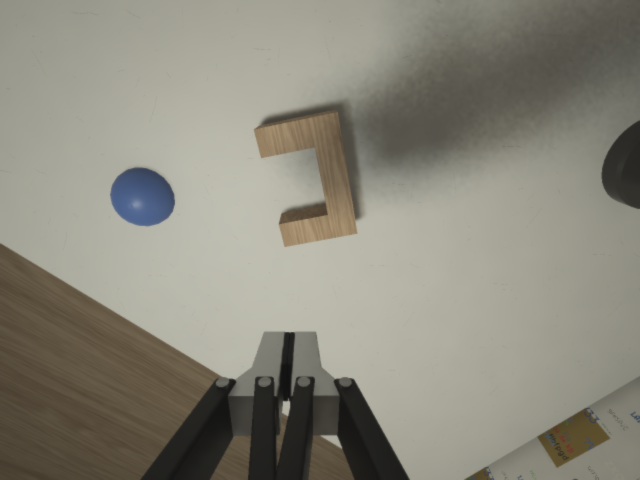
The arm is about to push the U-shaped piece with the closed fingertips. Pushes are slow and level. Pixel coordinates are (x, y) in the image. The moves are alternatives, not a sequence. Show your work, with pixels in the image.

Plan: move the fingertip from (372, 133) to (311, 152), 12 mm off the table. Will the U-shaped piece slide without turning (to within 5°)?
Center of mass: (316, 179)
Looking along the push, its line passes 24 mm right of the center of mass.
Pushing on the right turns it counterclockwise.
Answer: No

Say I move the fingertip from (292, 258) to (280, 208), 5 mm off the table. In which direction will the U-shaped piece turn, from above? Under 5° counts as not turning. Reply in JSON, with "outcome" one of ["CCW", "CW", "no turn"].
Center of mass: (316, 179)
Looking along the push, its line passes 42 mm left of the center of mass.
Pushing on the left turns it clockwise.
Answer: {"outcome": "CW"}
